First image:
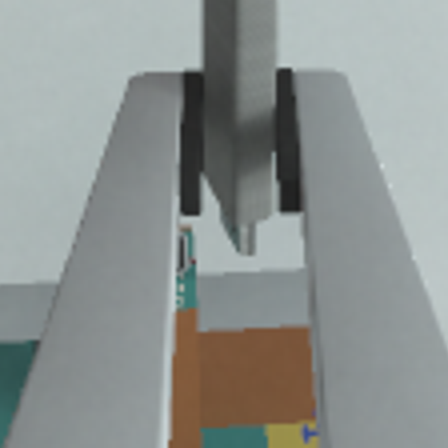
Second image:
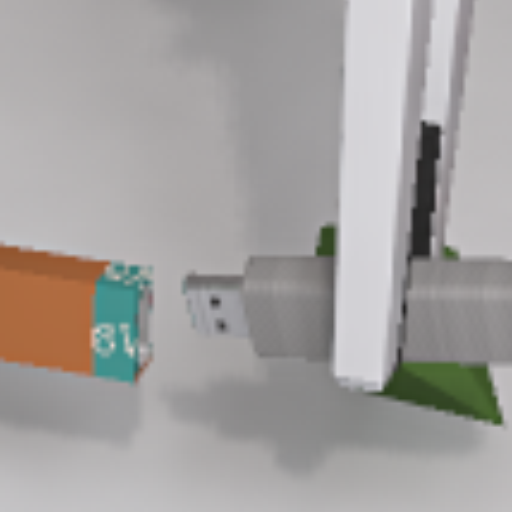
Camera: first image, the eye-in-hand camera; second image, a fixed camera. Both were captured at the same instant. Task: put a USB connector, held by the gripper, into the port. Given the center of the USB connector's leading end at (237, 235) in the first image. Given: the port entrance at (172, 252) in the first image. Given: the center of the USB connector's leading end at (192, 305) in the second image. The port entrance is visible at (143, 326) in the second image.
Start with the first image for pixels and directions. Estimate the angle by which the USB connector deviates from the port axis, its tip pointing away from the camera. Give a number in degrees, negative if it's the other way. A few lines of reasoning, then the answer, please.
Tip at (237, 235)
30 mm back along its center line: (239, 53)
If it were straight, that would be at (234, 33)
The difference has a component of 18.3 px nearer to the camera
At about 4.09 px/mm, that's 18.3 / 4.09 = 4.5 mm
Its rear end leans asin(4.5 / 30) = 9° that way, so its tip points further from the camera
=> 9
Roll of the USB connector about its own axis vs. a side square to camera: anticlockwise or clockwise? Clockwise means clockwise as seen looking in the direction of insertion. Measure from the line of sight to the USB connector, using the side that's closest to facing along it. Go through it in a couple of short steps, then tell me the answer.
Across its tip, its midline runs from (229, 238) to (246, 233)
Square to the camera, that would run from (228, 235) to (247, 236)
So it's rolled about 23° anticlockwise
=> anticlockwise
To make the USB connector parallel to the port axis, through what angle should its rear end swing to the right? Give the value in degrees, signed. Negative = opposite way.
-1
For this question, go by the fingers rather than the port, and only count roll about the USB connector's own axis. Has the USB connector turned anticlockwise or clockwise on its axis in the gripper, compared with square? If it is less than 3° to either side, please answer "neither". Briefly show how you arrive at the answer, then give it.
Across its tip, its midline runs from (229, 238) to (246, 233)
Square in the fingers, that would run from (228, 235) to (247, 235)
So it's rolled about 22° anticlockwise
=> anticlockwise
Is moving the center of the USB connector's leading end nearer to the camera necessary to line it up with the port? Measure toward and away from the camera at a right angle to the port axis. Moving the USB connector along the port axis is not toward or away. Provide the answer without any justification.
no
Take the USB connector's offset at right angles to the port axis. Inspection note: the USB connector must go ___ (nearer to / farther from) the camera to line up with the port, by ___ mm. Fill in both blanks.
Farther from, 7.8 mm
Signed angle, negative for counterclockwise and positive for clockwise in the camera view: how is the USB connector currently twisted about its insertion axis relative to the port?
-18°
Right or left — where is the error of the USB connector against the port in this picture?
Right
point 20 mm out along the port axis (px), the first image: (167, 128)
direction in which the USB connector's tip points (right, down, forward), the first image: [0.01, 0.83, 0.55]
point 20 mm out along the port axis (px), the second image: (312, 354)
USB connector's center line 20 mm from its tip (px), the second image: (369, 309)
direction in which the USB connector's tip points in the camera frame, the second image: [-0.93, -0.03, 0.37]
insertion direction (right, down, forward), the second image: [-0.94, -0.16, 0.30]
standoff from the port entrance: 8.2 mm
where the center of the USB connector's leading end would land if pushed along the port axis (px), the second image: (121, 293)
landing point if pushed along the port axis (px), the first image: (238, 286)
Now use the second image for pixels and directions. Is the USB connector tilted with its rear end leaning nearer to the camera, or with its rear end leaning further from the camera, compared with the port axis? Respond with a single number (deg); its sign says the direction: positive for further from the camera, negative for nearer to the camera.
-4
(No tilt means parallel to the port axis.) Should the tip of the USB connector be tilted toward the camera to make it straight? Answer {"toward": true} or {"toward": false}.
{"toward": true}
